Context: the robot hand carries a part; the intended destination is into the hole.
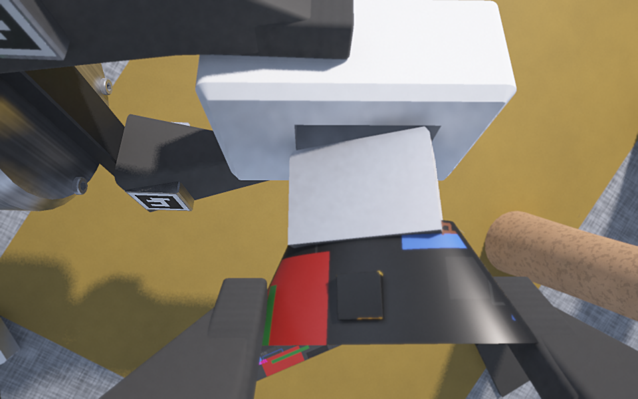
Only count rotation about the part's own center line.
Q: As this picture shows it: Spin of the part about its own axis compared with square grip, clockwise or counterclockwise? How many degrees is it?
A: 22 deg counterclockwise
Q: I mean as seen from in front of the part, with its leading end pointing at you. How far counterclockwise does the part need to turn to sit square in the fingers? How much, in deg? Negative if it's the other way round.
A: 22
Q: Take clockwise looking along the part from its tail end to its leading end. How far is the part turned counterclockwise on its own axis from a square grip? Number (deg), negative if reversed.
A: 22
